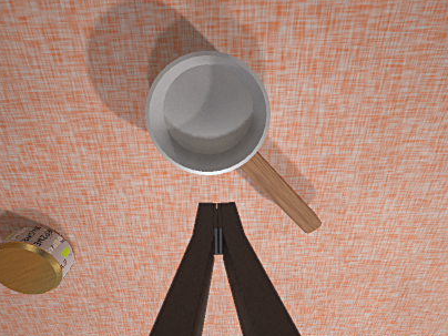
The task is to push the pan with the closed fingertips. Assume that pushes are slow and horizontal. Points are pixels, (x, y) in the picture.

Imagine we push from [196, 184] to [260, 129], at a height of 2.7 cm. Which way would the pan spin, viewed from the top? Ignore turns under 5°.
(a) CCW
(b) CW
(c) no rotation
a
